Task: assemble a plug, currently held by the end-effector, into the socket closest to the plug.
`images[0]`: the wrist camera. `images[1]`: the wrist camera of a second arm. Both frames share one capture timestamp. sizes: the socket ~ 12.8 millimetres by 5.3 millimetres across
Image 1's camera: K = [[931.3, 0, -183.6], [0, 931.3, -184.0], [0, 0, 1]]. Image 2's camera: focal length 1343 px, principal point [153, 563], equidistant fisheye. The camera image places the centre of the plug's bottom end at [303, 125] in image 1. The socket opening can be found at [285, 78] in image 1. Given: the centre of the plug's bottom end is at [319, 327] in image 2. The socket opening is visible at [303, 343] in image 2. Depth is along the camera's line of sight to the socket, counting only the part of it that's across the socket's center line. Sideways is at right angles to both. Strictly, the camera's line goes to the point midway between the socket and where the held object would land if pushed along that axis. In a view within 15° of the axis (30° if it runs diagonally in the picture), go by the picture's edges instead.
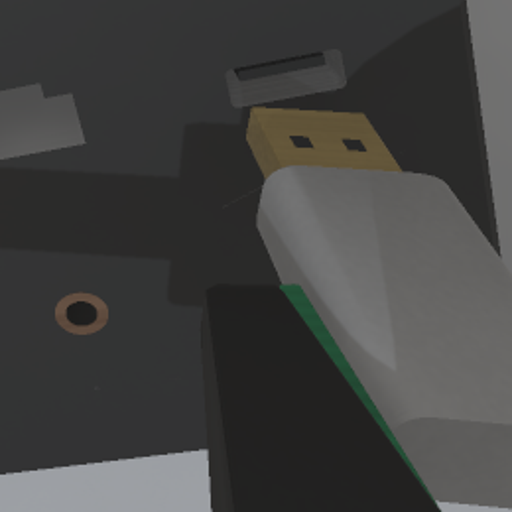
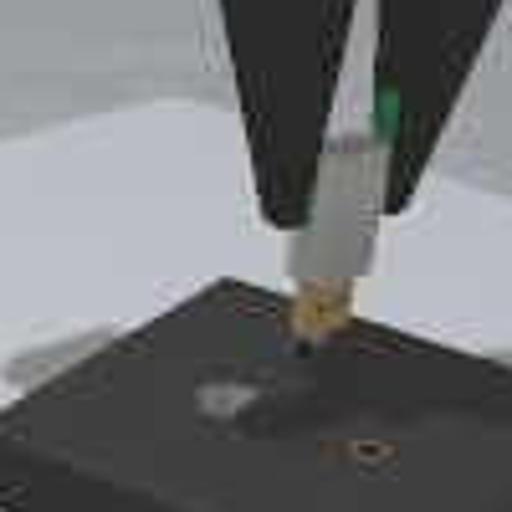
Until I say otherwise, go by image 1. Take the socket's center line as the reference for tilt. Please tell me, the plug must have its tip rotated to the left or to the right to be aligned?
To the left.
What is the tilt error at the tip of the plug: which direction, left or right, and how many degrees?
Right, 1.7°
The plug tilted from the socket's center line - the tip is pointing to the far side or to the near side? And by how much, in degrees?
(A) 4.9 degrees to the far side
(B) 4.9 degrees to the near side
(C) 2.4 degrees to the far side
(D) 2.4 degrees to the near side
D
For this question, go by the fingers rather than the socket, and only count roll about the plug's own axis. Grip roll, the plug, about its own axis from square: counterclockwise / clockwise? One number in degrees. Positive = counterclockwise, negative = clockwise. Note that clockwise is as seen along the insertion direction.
0.3
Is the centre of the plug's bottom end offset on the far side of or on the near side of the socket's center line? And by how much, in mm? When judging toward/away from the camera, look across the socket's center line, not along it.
2.8 mm to the far side
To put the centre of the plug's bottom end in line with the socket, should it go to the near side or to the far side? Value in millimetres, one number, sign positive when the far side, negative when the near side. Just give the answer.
-2.8
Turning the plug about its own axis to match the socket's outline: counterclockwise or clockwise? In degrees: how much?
17.2 degrees counterclockwise
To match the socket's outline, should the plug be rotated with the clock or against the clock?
against
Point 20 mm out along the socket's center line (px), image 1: [362, 198]
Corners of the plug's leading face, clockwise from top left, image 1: [250, 105], [364, 112], [356, 145], [244, 138]
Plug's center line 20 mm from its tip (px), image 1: [385, 268]
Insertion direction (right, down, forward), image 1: [0.11, -0.30, 0.95]
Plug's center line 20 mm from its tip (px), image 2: [333, 234]
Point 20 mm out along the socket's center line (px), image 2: [313, 250]
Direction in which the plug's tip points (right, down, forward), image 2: [-0.08, 0.79, 0.61]
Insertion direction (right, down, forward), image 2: [-0.05, 0.82, 0.58]
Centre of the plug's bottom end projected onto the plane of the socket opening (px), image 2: [316, 348]
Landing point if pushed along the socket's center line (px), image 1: [288, 100]
